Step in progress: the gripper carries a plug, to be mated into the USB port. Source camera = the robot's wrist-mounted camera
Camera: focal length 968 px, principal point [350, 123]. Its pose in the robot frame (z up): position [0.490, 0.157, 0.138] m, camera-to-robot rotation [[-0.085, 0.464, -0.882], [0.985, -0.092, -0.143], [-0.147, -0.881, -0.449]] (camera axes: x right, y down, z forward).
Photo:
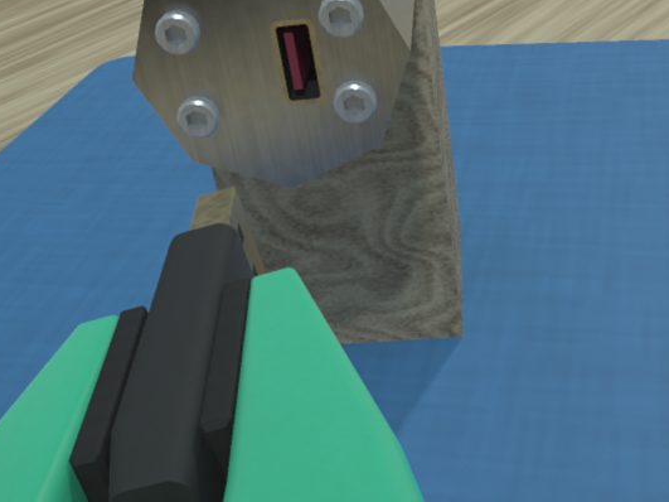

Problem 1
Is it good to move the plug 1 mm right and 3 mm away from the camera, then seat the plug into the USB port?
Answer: No. That move goes the wrong way. Tilt the plug's tail end 4° left and 9° away from the camera, pivoting on its tip. Twist it 8° clockwise, as seen from its tail end. Move the plug 1 mm right and 3 mm towards the camera. Then guide it straight in.
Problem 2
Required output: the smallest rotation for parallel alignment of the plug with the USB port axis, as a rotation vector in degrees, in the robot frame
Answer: [0, 6, -7]
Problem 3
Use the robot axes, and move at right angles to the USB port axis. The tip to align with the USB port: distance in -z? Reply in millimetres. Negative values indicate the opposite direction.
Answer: -2
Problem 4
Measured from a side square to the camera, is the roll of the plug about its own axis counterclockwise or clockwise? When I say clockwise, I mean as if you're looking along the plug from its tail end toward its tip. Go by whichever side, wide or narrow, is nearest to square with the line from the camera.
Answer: counterclockwise
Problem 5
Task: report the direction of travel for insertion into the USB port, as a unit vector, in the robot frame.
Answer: [-1.00, 0.00, 0.00]
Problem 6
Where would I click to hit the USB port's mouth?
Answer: [298, 63]
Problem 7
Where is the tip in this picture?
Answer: [233, 235]
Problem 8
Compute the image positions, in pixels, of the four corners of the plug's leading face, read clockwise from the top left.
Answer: [197, 195], [235, 185], [267, 274], [231, 284]
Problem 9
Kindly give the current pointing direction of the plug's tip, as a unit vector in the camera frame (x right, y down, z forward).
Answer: [-0.03, -0.35, 0.93]
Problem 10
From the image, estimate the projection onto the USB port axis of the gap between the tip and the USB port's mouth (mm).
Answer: 44 mm
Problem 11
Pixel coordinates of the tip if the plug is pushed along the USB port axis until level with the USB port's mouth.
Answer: [287, 75]
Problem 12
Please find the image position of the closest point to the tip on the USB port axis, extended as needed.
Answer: [247, 220]
